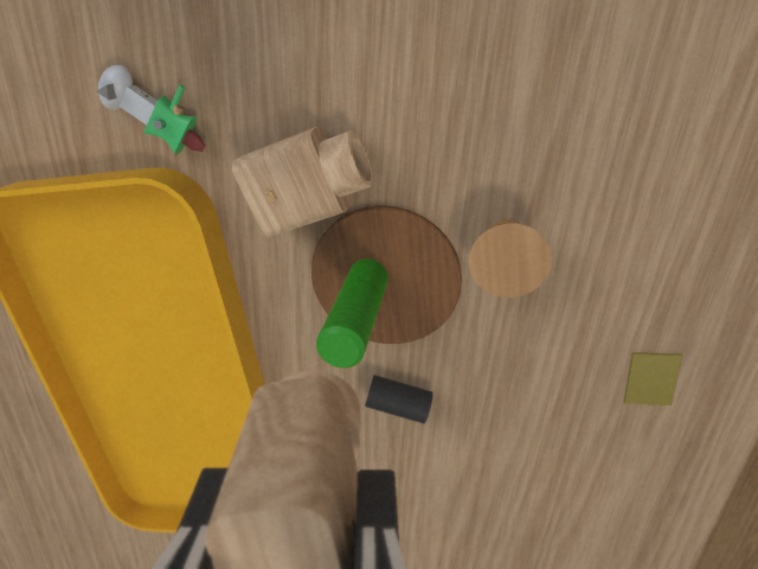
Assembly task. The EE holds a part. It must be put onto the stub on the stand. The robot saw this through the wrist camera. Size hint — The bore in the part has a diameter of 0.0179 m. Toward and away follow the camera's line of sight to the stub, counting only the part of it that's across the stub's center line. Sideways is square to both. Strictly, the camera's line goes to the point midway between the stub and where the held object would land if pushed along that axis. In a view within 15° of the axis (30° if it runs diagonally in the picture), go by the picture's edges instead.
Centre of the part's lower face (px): x=313, y=410
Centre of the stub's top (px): x=339, y=350
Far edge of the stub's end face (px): x=333, y=365
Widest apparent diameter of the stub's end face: 40 px
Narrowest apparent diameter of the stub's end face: 32 px
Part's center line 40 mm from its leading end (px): x=290, y=554
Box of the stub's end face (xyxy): [319, 333, 358, 366]
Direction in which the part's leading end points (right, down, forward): [-0.02, -0.38, 0.92]
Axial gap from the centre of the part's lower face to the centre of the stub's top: 5.27 cm
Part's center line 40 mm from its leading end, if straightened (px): x=250, y=565
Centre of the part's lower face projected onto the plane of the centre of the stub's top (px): x=357, y=302

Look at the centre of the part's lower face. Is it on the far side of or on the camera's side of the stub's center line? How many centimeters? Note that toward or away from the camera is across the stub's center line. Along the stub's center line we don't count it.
Camera's side, 2.05 cm

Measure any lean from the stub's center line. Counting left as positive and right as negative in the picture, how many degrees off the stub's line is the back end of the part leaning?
-8°

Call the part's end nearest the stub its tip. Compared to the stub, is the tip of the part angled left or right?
Left.

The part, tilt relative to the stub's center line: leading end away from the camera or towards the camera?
Away
